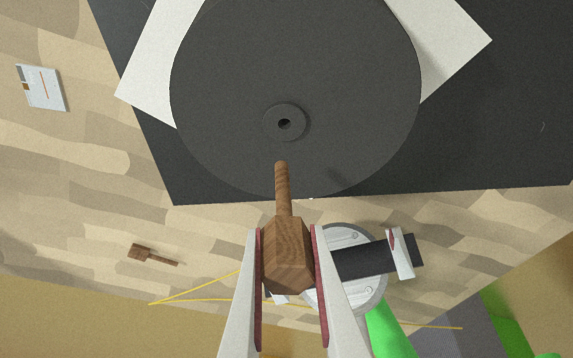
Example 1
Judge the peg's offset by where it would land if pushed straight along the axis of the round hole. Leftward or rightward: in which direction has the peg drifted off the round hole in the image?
Leftward

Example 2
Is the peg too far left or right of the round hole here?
left

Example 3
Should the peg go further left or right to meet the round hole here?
right

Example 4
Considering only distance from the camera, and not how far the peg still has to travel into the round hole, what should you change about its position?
Move it closer to the camera

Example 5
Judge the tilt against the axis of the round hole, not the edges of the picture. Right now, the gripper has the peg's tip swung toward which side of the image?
Left

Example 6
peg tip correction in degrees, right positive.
2

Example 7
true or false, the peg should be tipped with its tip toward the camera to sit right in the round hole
true

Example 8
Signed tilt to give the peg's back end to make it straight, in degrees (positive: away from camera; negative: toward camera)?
+4°
